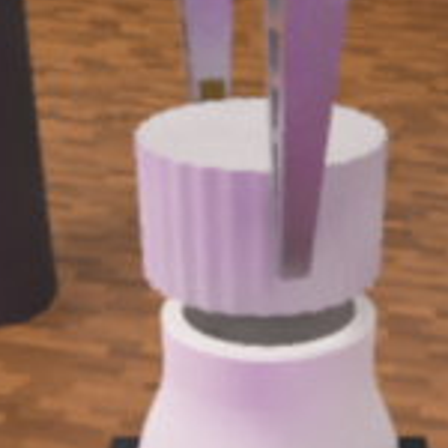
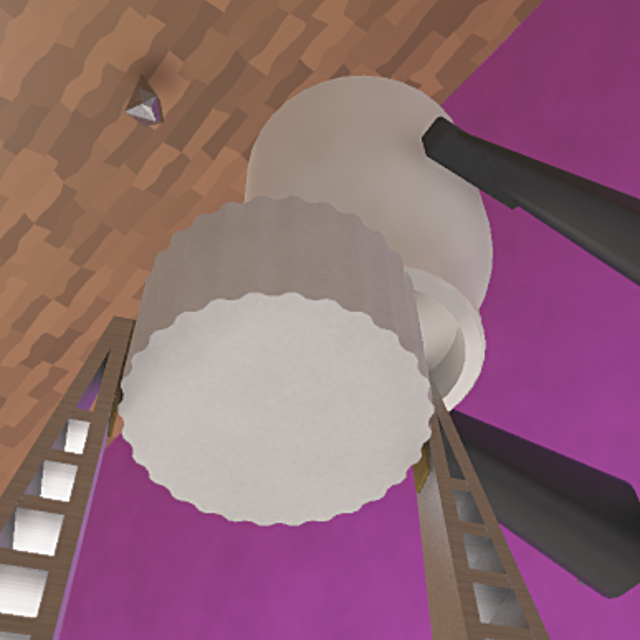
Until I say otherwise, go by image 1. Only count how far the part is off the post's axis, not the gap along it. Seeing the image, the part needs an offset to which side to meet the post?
The right
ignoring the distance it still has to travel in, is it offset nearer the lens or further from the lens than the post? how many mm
further from the lens, 18 mm
